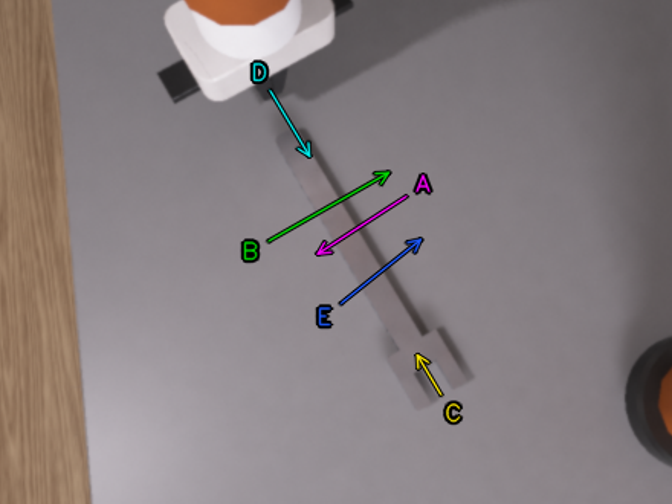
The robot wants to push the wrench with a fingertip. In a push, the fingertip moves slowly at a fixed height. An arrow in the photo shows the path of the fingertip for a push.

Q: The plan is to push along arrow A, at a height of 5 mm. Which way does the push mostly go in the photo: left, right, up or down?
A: left

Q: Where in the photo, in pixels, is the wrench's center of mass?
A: [368, 274]

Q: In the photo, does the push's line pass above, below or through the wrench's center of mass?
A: Above it

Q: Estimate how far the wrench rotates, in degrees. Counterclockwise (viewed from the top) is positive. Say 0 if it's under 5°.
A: 22
